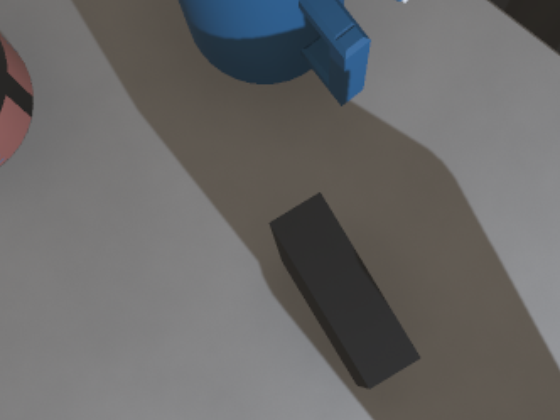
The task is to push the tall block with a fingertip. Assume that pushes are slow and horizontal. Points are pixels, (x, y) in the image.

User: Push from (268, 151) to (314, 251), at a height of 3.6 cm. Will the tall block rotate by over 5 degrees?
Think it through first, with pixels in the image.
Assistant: In the image, it goes mostly down.
The center of mass is at (341, 303).
The push's line passes through the center of mass.
Pushing down, through the center of mass, slides it with almost no turn.
Answer: No
